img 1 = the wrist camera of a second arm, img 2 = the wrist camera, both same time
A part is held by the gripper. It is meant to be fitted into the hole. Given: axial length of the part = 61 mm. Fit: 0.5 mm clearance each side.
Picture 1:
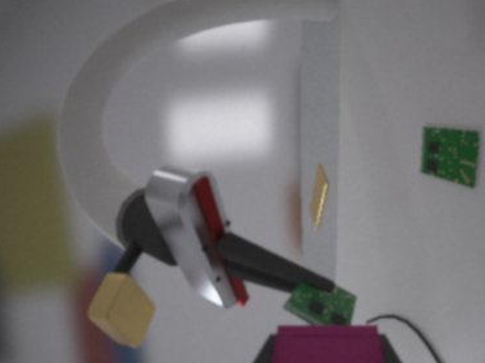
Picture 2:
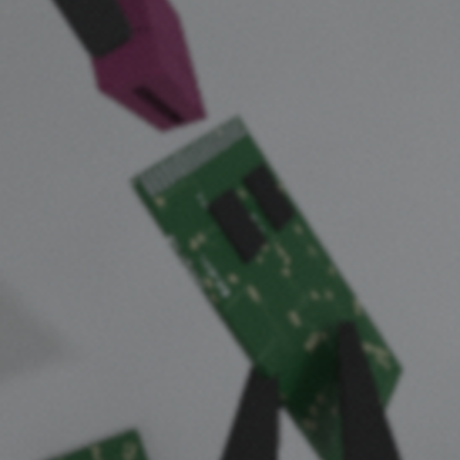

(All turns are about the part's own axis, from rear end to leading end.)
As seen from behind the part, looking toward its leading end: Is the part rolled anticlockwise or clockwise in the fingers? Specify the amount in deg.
Anticlockwise, 23°

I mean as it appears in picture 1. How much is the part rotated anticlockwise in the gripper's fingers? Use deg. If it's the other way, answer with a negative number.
-23

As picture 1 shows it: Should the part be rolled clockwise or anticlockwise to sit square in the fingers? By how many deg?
Anticlockwise, 23°

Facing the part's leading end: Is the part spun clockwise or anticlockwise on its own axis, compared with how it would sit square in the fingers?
Clockwise
